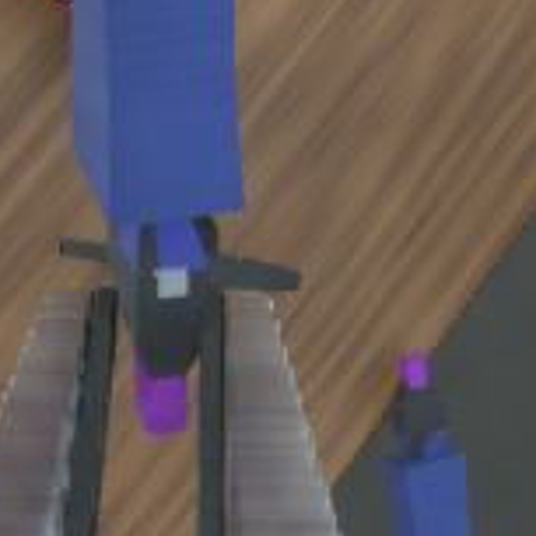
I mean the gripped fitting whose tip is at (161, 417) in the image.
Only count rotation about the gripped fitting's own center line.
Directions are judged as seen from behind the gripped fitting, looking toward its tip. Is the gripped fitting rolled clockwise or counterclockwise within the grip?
counterclockwise
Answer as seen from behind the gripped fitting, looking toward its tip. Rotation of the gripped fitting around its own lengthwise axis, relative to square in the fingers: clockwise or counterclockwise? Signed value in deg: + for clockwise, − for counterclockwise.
-16
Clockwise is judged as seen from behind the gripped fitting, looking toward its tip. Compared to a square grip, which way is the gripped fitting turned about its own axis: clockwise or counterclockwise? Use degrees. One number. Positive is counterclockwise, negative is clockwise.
16
